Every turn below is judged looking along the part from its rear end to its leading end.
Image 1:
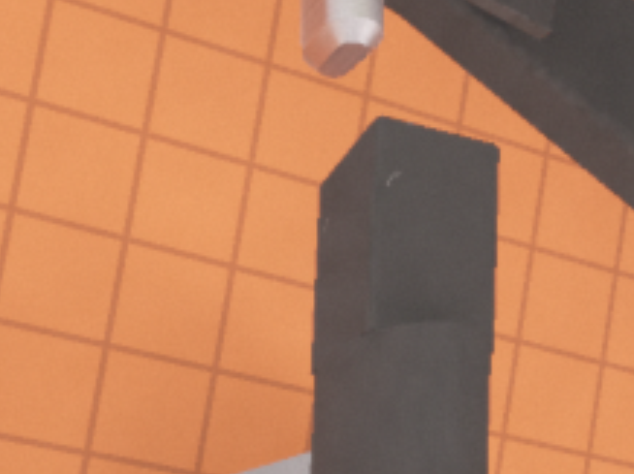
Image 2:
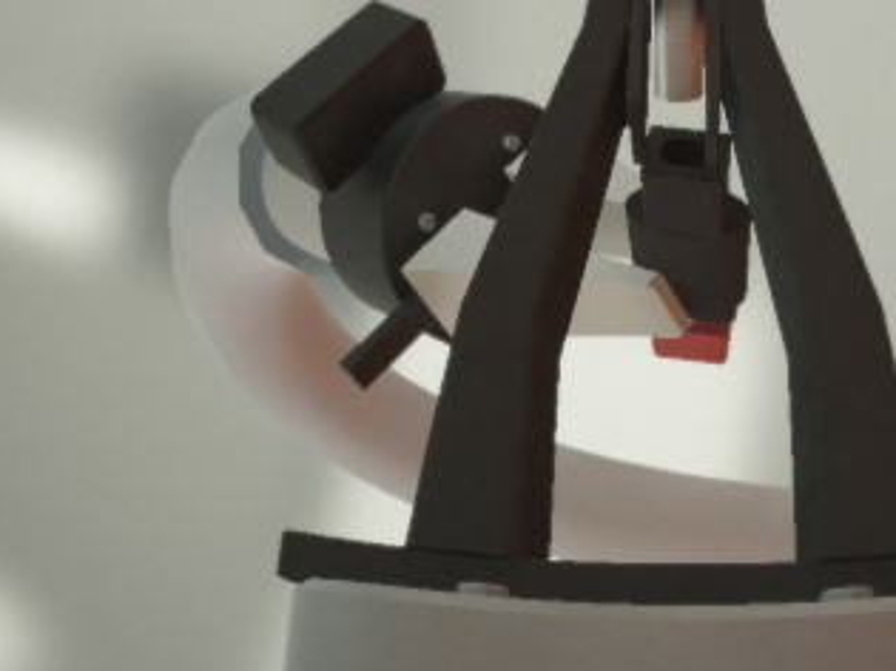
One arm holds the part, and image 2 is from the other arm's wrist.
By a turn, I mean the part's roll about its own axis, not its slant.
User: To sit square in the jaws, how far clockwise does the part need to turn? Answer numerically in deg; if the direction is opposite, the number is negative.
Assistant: -26
